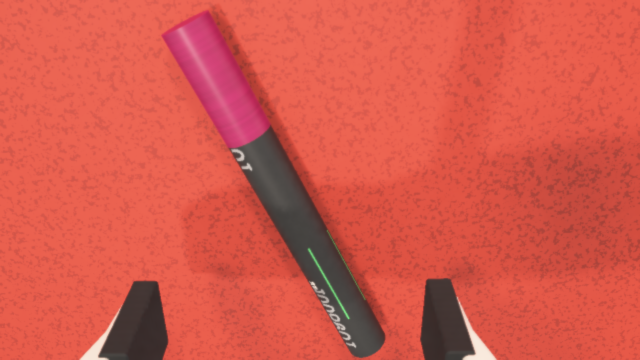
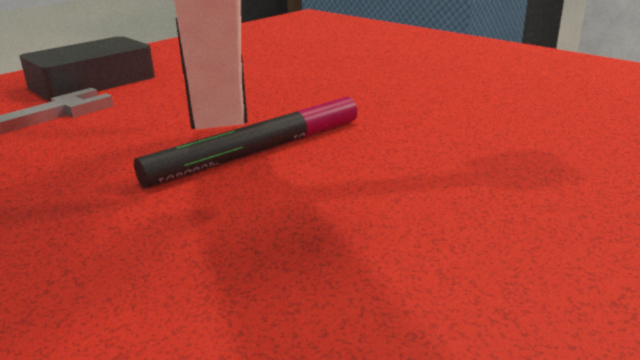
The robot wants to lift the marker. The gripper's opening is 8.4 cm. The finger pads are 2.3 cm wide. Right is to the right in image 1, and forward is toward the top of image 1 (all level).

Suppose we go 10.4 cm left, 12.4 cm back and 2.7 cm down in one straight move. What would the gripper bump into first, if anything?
The bar of soap
